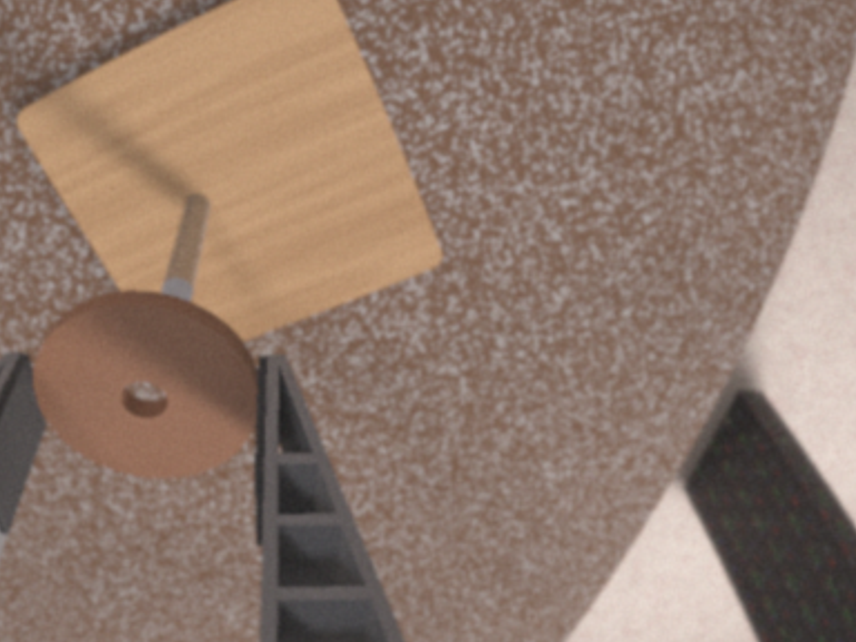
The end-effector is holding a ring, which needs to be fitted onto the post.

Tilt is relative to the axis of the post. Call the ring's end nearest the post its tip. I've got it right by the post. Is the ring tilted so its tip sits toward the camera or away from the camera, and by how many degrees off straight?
Tip toward the camera, 2°
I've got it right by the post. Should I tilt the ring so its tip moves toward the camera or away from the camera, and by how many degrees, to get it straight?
Tip away from the camera, 2°
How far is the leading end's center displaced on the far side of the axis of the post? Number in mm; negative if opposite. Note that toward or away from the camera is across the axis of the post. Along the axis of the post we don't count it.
-2.2
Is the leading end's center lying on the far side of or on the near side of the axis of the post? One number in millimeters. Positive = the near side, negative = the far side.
2.2
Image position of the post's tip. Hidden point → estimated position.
(177, 291)
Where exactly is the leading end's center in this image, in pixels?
(148, 383)
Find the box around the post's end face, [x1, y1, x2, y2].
[161, 277, 193, 305]
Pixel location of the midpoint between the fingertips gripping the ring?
(145, 392)
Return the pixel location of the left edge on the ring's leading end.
(40, 357)
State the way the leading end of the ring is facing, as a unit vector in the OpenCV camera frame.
[0.03, -0.55, 0.83]
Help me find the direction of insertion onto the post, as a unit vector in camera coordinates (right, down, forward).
[0.02, -0.52, 0.85]
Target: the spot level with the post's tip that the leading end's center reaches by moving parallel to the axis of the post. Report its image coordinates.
(172, 282)
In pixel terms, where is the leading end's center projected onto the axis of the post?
(153, 394)
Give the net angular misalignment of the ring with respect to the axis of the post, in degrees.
2 deg
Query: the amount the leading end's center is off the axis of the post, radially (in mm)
2.7 mm
